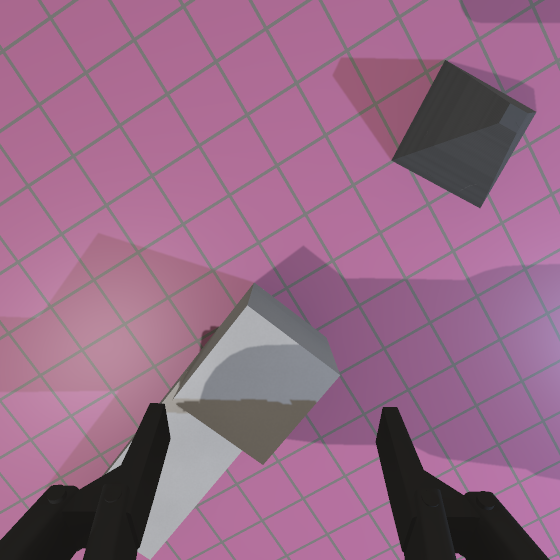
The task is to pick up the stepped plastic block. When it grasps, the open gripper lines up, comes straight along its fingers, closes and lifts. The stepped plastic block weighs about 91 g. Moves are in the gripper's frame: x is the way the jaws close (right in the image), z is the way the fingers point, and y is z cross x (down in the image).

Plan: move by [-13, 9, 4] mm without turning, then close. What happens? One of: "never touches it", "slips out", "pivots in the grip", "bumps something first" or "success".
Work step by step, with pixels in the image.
Open fingertips: [139, 427] and [339, 431]
Their height above the table: 26 mm
Way in: clear.
The fingers overlap it by 14 mm from their tips.
They meet a corner or a slope.
That's too steep for friction to hold.
Answer: slips out
